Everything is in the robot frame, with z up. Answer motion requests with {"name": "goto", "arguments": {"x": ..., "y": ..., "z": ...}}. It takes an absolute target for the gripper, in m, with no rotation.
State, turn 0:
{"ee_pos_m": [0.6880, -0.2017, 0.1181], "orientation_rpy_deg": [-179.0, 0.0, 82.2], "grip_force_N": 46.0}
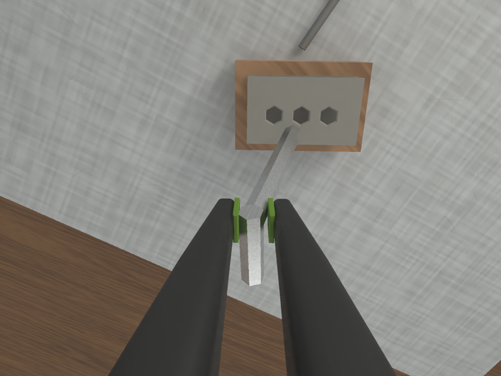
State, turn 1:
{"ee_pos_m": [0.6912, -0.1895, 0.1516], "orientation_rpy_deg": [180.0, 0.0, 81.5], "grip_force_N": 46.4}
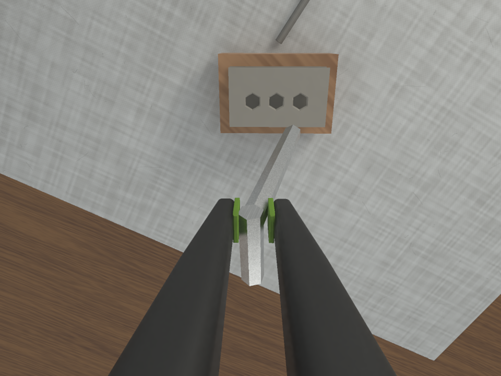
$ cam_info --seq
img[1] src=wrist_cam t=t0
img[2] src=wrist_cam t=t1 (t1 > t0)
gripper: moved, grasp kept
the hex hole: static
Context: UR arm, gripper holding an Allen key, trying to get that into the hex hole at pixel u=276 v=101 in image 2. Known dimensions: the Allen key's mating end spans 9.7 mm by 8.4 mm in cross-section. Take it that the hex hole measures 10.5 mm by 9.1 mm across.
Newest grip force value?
46.4 N

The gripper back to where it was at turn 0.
{"name": "goto", "arguments": {"x": 0.6880, "y": -0.2017, "z": 0.1181}}

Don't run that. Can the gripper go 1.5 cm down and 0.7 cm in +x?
{"name": "goto", "arguments": {"x": 0.6982, "y": -0.1895, "z": 0.1366}}
